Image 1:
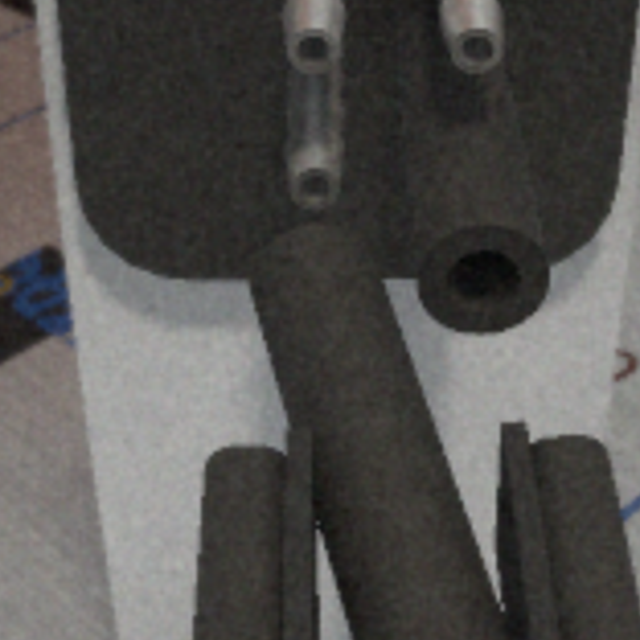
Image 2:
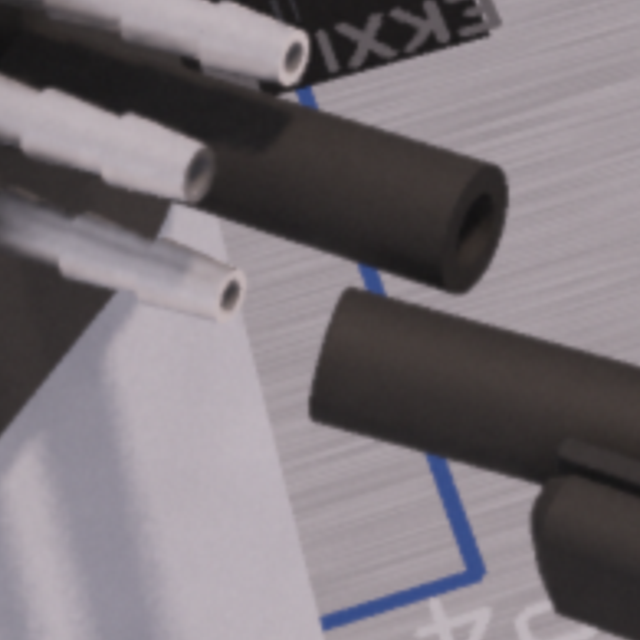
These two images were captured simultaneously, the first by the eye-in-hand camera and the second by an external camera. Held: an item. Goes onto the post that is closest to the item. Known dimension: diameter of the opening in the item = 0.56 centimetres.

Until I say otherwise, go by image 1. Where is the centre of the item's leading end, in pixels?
[309, 266]
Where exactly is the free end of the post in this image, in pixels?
[314, 189]
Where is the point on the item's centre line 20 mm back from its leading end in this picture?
[376, 471]
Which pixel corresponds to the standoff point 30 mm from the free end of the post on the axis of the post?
[314, 425]
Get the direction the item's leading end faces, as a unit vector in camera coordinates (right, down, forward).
[-0.28, -0.81, 0.51]
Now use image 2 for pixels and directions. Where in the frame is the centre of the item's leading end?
[327, 352]
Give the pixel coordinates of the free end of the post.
[230, 296]
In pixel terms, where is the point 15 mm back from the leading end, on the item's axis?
[529, 408]
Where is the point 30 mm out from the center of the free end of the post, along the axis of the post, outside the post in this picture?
[599, 422]
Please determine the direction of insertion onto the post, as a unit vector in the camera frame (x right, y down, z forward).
[-0.90, -0.26, 0.35]
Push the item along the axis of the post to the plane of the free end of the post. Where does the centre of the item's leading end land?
[232, 319]
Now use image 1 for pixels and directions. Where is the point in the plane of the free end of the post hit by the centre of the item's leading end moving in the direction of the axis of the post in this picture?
[310, 211]
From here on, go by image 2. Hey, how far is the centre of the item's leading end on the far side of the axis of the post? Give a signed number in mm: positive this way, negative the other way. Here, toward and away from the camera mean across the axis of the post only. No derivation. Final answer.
+1.5
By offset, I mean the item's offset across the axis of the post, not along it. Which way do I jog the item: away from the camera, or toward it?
toward
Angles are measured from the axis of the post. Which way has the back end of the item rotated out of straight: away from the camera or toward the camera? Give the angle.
Away from the camera, 19°
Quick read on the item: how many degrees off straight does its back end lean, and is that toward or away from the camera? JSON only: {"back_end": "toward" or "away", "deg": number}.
{"back_end": "away", "deg": 19}
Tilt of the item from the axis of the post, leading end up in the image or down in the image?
down
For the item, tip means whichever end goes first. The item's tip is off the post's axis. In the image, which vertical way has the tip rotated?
Down
